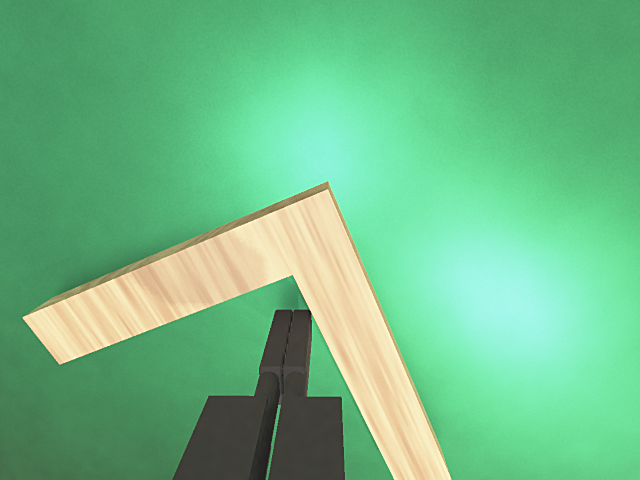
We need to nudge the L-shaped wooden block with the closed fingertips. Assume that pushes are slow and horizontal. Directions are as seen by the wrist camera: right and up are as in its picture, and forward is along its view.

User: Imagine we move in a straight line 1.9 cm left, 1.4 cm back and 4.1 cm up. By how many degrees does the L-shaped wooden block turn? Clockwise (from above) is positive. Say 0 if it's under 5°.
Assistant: 0

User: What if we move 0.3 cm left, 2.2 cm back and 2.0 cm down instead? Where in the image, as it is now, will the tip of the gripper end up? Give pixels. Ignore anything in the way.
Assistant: (280, 393)

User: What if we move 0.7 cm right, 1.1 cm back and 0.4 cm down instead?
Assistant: (309, 342)

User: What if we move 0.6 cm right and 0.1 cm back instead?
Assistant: (306, 326)
